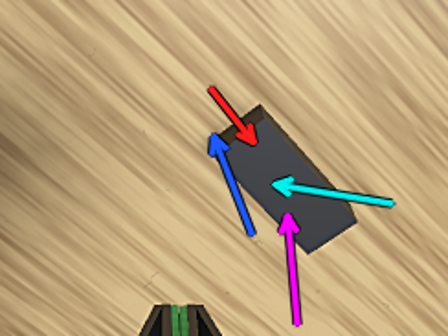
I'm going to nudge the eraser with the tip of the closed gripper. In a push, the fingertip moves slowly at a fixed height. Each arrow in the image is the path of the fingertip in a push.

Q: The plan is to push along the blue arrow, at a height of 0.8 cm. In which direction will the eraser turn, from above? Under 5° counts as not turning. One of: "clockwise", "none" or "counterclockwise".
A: clockwise

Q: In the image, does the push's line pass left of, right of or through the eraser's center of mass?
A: Left of it

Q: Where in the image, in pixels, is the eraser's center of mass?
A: [284, 181]

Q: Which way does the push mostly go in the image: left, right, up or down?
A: up
